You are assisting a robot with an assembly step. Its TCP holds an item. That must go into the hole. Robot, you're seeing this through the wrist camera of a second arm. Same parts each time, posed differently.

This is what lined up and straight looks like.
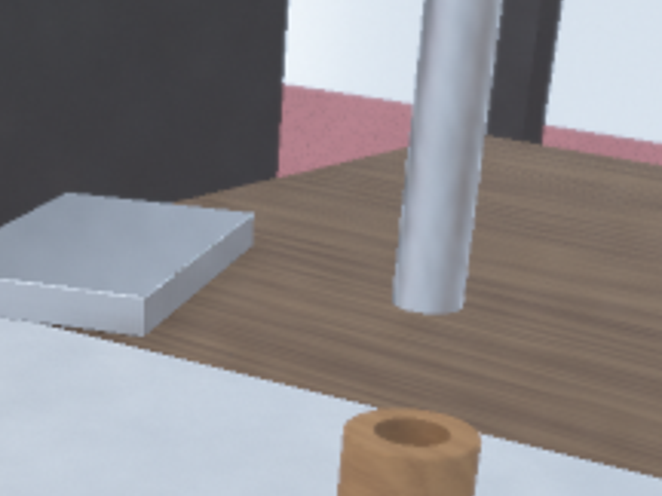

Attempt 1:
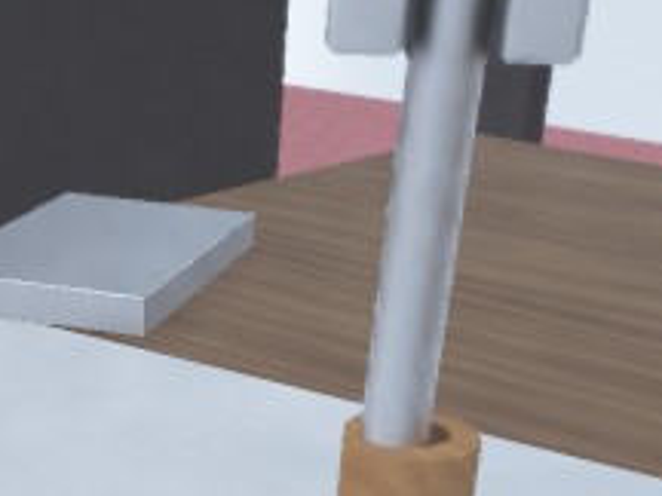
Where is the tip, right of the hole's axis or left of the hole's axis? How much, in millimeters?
Left, 3.1 mm

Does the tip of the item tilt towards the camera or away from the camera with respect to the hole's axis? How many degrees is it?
Away, 1°

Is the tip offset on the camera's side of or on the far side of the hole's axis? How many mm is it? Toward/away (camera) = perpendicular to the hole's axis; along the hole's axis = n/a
Camera's side, 3.3 mm

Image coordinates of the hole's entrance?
(412, 431)

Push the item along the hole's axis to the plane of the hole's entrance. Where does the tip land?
(393, 436)

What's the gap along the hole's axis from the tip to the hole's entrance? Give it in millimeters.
0.3 mm

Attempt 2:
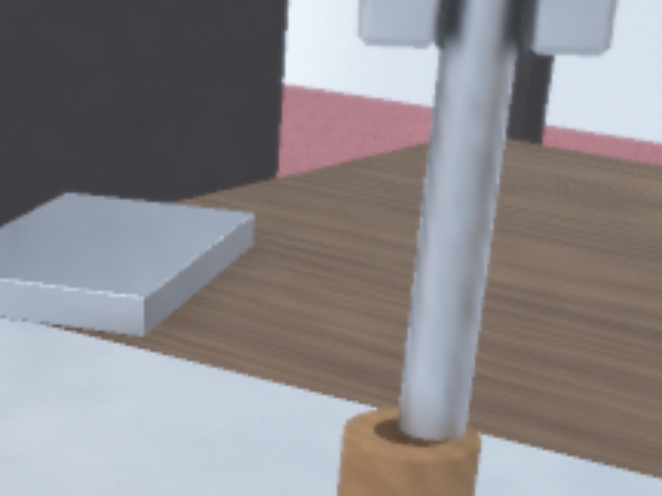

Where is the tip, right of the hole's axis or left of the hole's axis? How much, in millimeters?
Right, 3.2 mm

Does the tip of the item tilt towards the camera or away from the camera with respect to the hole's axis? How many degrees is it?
0°

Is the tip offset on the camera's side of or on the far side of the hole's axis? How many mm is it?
Far side, 0.8 mm

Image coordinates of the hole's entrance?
(412, 431)

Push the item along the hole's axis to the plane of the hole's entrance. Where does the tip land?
(430, 432)

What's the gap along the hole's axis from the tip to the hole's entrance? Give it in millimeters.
0.8 mm

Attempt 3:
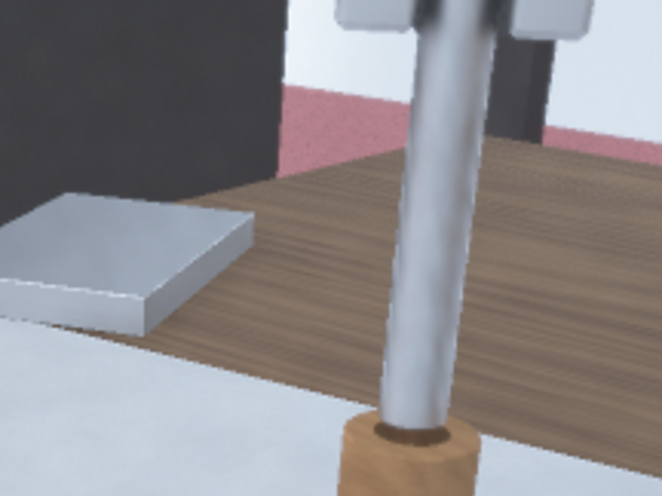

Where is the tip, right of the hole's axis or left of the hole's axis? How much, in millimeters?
Left, 0.3 mm

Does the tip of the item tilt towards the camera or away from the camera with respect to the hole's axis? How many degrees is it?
0°

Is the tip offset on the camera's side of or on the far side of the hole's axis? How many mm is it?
Camera's side, 0.8 mm

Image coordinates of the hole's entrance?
(412, 431)

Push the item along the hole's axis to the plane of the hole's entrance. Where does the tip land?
(410, 433)

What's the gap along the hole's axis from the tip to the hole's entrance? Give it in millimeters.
3.1 mm
